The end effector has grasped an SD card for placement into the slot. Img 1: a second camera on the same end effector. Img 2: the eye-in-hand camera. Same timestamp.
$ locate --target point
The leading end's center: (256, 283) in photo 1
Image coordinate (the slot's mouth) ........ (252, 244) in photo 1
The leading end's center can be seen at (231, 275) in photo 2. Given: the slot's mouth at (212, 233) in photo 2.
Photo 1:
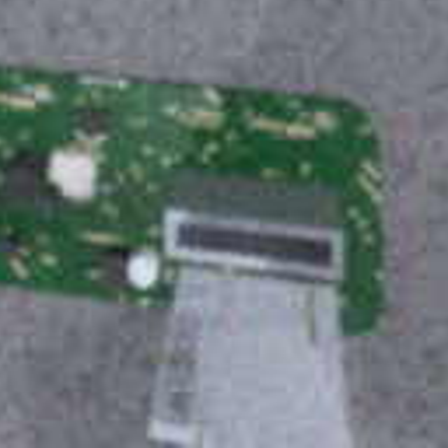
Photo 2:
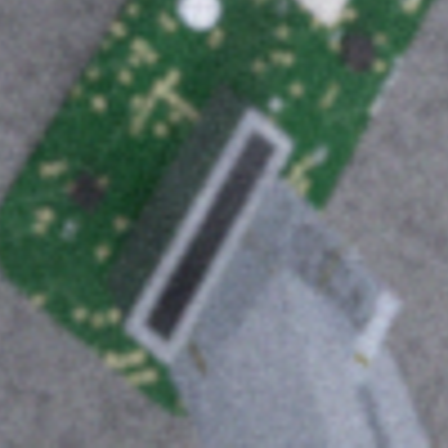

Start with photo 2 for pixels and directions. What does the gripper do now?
Shift the SD card 1 mm up in the image. Then push it straight in.
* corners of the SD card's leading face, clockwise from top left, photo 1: (180, 265), (335, 286), (336, 301), (180, 279)
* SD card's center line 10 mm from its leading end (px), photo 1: (254, 325)
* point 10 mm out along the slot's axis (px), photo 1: (250, 281)
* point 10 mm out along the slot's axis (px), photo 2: (234, 266)
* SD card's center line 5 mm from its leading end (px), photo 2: (244, 294)
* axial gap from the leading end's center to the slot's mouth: 10 mm
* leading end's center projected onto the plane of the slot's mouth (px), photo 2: (208, 240)
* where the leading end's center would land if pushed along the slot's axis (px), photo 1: (258, 244)
